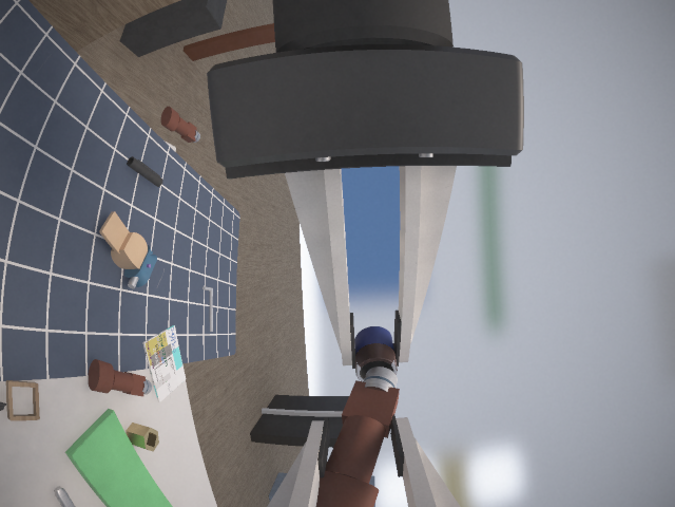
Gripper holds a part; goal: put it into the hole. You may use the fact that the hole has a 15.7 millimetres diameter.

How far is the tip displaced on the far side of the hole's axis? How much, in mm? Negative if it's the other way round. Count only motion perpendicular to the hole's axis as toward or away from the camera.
-1
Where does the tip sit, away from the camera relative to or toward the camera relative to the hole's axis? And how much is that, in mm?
Toward, 1 mm
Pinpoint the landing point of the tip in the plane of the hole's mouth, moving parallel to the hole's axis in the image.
(381, 370)
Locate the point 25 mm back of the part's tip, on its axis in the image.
(367, 419)
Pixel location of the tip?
(382, 376)
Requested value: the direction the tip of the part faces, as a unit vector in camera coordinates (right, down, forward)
[0.34, -0.45, 0.83]
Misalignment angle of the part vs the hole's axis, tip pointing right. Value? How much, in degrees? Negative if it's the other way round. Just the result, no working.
18
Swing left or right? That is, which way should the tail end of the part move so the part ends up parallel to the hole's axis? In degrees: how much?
Right, 18 deg
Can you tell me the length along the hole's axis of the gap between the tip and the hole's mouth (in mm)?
4 mm
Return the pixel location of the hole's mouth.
(376, 372)
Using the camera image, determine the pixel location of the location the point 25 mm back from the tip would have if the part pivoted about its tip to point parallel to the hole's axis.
(386, 419)
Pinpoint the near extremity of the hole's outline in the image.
(375, 361)
